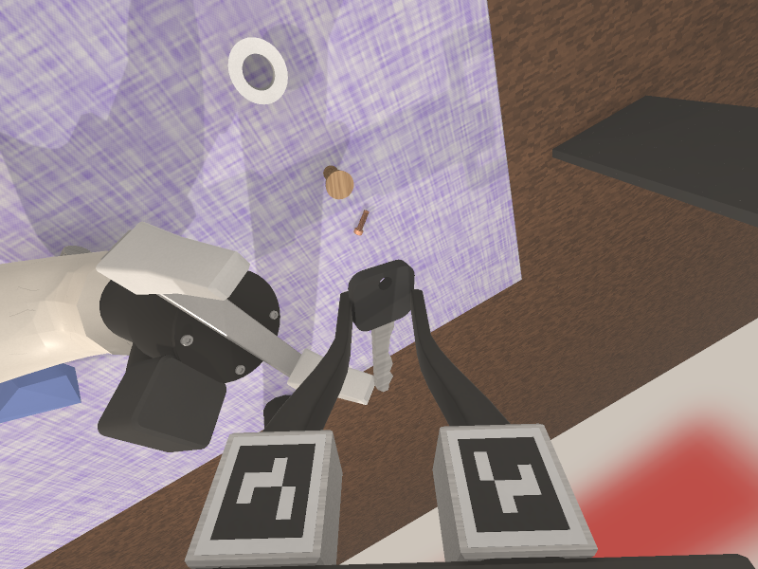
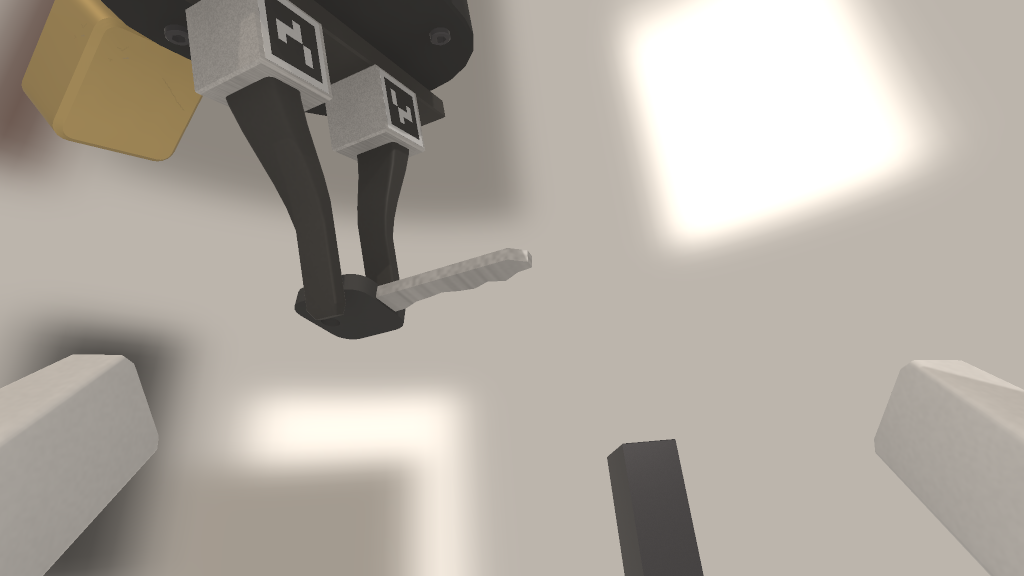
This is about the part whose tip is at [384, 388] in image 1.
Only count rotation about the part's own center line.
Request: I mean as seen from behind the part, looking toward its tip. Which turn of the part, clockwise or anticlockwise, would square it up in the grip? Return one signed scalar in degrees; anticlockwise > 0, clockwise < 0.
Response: -28
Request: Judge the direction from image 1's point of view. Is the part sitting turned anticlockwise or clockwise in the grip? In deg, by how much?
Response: 28 deg anticlockwise
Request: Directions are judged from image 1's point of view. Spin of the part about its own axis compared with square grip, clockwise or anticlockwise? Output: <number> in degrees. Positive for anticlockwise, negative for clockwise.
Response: 28
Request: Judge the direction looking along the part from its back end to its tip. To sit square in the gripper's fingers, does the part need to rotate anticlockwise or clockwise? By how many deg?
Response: 28 deg clockwise
